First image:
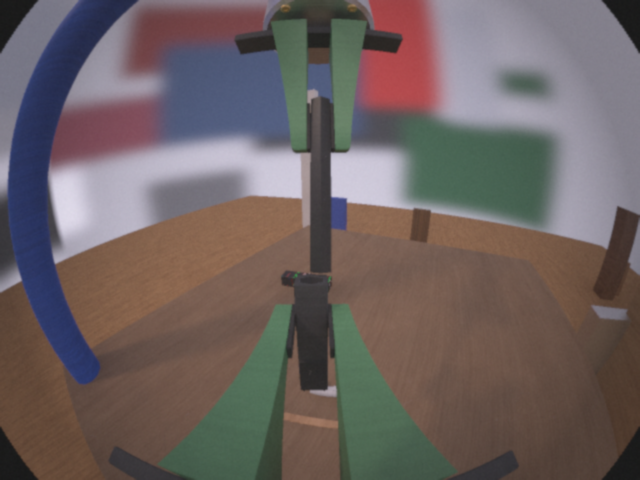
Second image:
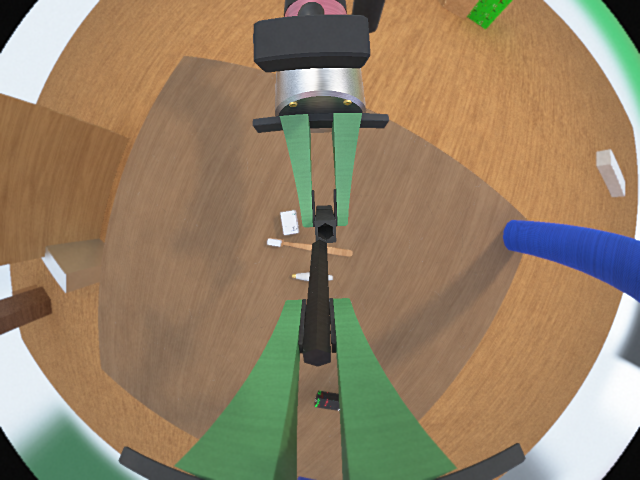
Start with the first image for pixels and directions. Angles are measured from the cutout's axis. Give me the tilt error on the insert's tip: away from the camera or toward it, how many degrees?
Toward the camera, 6°
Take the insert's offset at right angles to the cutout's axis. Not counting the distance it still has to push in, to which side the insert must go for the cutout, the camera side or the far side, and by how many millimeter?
To the camera side, 9.5 mm.
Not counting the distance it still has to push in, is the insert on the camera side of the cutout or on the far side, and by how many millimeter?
On the far side, 9.5 mm.
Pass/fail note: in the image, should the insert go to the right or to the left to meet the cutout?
To the left
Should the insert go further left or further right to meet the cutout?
left
